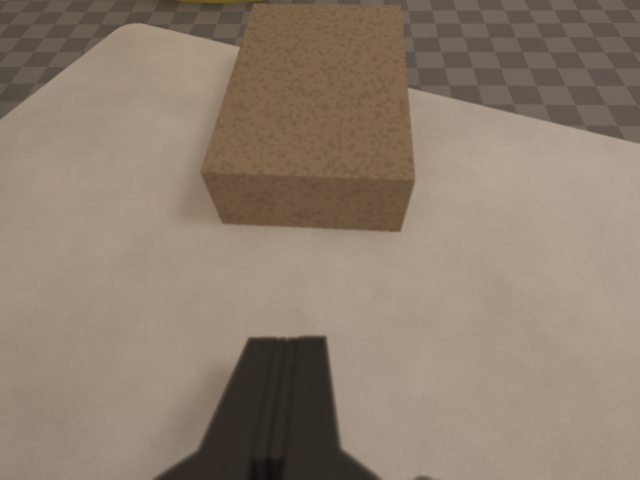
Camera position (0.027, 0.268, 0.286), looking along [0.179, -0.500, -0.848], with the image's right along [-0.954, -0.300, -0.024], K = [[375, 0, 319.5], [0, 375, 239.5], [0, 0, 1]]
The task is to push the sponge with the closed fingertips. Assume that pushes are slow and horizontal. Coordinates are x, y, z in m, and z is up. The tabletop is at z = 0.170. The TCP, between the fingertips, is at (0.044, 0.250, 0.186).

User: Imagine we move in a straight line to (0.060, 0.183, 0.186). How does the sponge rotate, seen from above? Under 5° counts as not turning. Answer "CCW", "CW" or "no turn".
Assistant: no turn

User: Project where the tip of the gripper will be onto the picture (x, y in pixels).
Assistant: (311, 171)

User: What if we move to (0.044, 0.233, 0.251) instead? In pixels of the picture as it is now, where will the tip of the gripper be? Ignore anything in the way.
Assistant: (287, 131)

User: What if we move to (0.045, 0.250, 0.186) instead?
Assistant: (283, 370)

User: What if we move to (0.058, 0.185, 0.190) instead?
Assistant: (314, 168)
